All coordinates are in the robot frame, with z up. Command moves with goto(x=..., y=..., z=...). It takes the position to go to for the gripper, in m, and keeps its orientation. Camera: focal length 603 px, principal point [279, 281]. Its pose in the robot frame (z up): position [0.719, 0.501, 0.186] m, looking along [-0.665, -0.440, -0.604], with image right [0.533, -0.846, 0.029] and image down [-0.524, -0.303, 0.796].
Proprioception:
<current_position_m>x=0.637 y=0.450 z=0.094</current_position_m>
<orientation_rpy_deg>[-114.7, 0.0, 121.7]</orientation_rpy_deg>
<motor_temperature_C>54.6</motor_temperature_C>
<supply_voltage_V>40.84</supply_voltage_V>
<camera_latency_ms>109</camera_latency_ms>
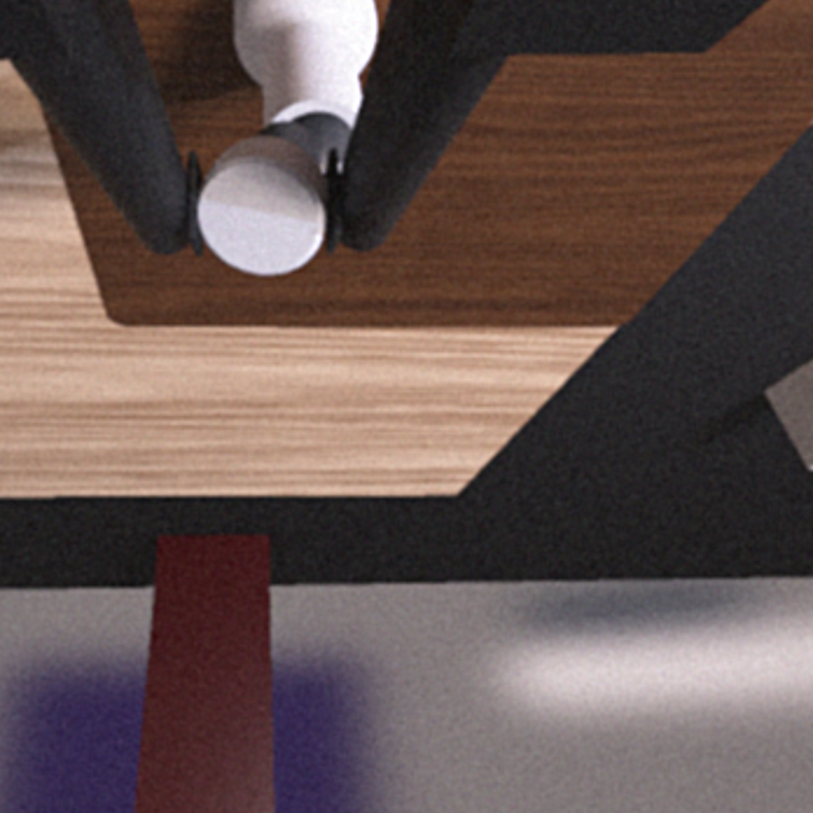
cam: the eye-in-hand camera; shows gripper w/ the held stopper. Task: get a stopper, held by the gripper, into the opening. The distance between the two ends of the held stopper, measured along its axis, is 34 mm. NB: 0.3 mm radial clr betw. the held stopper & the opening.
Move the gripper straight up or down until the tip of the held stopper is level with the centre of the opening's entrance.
goto(x=0.637, y=0.450, z=0.089)
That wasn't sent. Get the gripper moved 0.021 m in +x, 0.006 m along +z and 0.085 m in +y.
goto(x=0.658, y=0.535, z=0.100)
